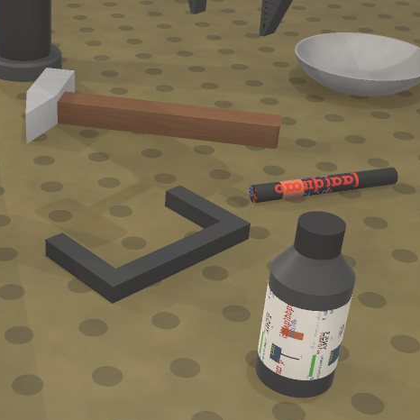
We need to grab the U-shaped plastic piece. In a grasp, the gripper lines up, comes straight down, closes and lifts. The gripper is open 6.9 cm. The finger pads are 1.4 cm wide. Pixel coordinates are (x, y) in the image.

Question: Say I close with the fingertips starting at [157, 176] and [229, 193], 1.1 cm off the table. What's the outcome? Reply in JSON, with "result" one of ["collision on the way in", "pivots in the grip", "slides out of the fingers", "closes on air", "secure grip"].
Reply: {"result": "closes on air"}
